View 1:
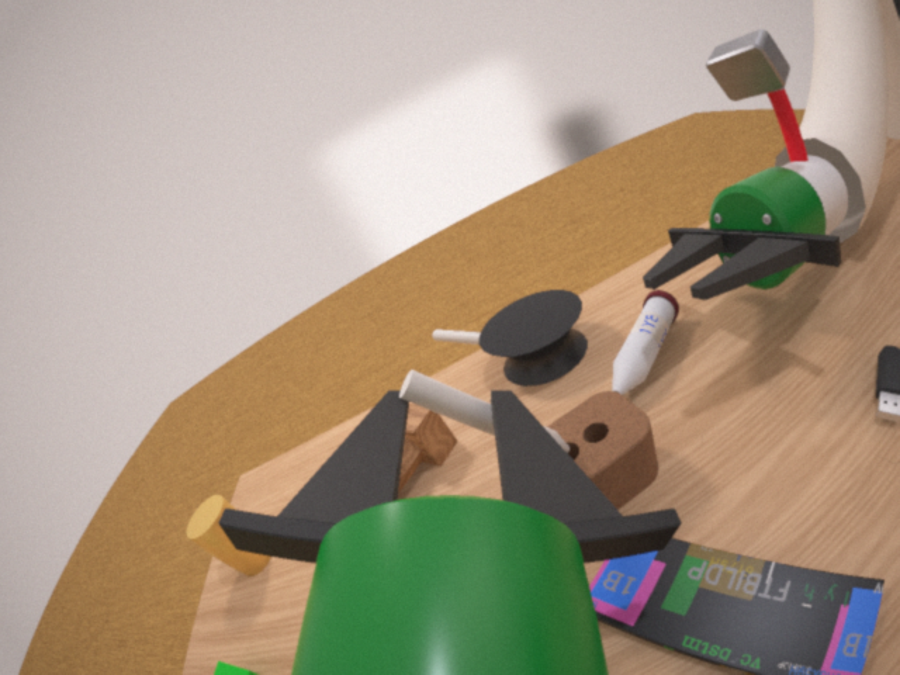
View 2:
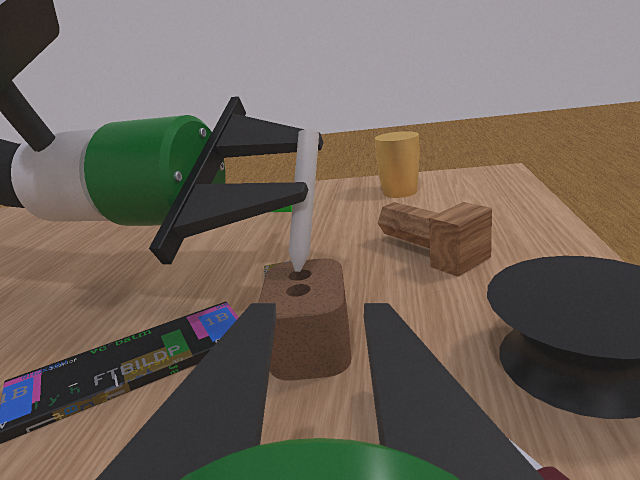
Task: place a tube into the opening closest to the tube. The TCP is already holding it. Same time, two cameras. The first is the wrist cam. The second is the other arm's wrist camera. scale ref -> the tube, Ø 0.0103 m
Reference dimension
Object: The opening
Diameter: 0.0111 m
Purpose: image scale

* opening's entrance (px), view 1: (566, 452)
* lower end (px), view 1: (567, 449)
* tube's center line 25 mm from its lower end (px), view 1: (516, 429)
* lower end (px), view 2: (297, 271)
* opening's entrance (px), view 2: (300, 275)
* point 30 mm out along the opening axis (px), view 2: (290, 216)
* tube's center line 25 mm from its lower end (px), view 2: (301, 220)
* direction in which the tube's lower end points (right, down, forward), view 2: [-0.07, 0.98, -0.17]
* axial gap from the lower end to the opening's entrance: 2 mm
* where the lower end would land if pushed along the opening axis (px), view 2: (298, 276)
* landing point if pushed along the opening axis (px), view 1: (569, 453)
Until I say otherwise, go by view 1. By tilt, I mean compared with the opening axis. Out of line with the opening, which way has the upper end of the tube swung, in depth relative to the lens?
Away from the lens
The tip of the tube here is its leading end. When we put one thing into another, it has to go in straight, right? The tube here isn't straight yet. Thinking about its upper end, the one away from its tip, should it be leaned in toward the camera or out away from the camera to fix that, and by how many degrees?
In toward the camera, 3.3 degrees.
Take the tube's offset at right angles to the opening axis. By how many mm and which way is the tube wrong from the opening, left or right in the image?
1 mm right
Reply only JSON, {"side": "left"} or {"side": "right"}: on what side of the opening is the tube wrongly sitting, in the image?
{"side": "right"}
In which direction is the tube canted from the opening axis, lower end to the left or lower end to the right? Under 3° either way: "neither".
right
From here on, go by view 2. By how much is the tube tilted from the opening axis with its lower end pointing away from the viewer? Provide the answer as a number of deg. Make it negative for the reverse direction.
-32.2
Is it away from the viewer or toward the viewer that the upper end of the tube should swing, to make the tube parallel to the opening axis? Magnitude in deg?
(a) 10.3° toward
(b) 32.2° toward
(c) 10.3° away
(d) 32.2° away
b
